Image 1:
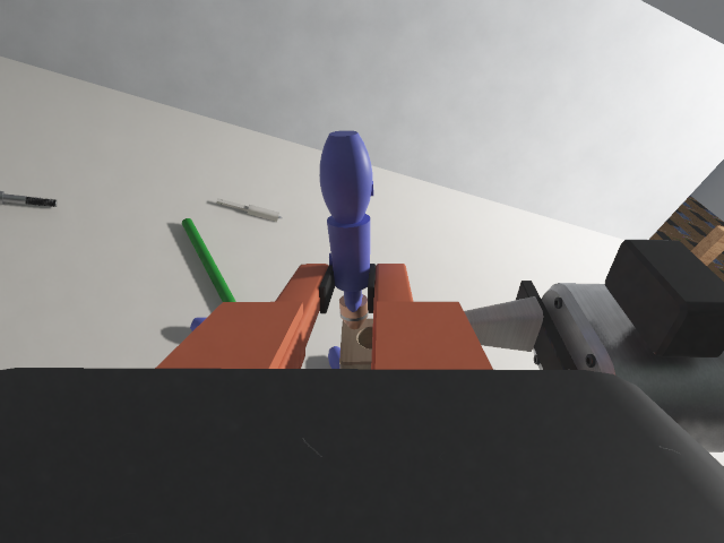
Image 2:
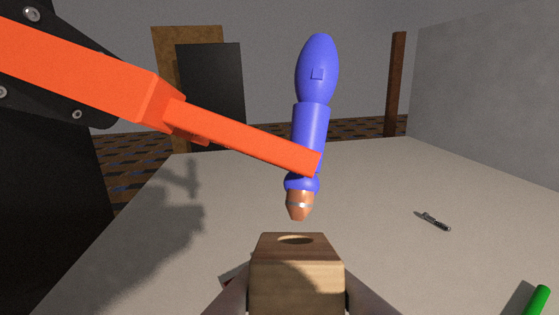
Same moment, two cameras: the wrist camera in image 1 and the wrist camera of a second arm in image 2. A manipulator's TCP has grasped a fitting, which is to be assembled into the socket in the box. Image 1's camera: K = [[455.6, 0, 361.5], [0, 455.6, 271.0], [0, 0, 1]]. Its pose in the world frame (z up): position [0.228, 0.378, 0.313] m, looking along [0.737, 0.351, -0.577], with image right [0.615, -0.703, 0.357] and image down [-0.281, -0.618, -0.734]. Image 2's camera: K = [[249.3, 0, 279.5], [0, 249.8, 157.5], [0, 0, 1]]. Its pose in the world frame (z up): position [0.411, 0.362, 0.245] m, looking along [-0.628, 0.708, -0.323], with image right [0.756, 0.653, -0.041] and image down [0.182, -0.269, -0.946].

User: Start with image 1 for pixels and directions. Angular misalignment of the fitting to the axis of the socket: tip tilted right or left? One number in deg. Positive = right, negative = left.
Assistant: 0
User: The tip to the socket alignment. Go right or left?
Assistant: Right
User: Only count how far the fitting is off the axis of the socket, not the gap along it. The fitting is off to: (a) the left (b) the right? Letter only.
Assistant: a
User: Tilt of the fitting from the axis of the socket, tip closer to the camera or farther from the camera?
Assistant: Closer
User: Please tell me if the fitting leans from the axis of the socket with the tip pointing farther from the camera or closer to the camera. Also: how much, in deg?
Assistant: Closer, 8°
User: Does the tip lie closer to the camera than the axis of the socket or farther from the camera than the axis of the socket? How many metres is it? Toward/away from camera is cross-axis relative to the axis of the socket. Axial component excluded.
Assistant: Farther, 0.0010 m
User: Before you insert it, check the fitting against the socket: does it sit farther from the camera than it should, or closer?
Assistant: Farther
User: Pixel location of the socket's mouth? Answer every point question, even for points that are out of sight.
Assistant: (373, 337)
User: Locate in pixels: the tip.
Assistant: (354, 326)
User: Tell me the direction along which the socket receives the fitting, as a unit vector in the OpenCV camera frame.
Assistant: [0.04, 0.81, 0.58]
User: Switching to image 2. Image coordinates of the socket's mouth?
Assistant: (295, 239)
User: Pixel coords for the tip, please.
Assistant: (296, 220)
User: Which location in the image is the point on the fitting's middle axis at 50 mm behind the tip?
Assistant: (312, 100)
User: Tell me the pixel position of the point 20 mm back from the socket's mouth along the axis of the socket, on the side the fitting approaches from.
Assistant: (295, 185)
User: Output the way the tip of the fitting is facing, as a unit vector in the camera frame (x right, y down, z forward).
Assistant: [-0.14, 0.99, -0.08]
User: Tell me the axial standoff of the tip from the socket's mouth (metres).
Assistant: 0.0059 m
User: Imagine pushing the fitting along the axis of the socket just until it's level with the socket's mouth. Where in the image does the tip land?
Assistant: (296, 234)
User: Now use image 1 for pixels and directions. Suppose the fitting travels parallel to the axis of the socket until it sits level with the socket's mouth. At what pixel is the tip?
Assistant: (355, 336)
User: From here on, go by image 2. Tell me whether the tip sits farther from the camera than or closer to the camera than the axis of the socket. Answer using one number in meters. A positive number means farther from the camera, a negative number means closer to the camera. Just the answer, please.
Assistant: 0.0073
